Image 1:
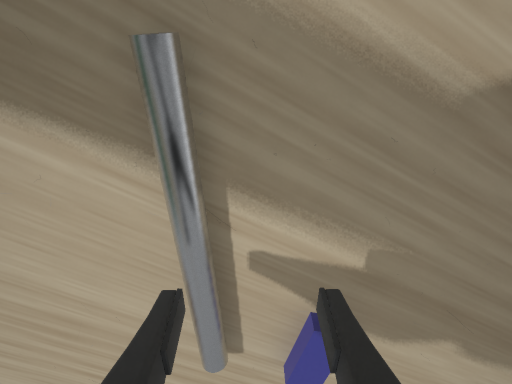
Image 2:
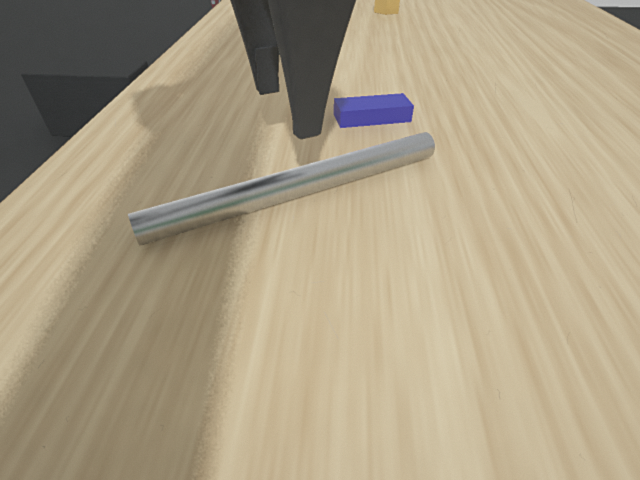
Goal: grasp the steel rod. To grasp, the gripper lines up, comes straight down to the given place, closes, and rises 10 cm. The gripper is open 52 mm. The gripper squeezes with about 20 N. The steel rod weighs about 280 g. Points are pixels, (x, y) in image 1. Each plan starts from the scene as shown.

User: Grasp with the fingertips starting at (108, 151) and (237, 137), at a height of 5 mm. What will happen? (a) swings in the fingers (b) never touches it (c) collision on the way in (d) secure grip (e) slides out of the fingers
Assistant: d

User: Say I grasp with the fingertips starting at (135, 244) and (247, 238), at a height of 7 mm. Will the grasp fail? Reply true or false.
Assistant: false

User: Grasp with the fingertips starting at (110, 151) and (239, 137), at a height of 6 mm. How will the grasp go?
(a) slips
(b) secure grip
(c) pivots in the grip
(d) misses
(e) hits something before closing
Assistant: b

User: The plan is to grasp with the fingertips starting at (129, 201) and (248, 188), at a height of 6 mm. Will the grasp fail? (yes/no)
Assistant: no

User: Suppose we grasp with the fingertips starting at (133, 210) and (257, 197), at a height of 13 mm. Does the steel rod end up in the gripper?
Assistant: No.

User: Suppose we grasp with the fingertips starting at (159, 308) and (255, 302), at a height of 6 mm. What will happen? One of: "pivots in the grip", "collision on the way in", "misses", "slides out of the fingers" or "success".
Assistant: success

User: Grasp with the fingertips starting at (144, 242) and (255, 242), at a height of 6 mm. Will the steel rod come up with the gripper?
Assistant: Yes.
